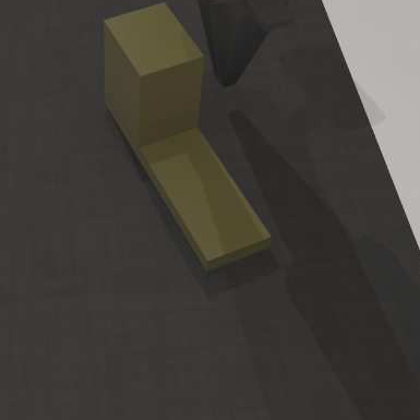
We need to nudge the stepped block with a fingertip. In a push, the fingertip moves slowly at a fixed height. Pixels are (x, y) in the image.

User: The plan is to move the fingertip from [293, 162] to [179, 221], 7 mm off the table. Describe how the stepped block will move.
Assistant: It slides, and turns clockwise by about 30° (seen from above).
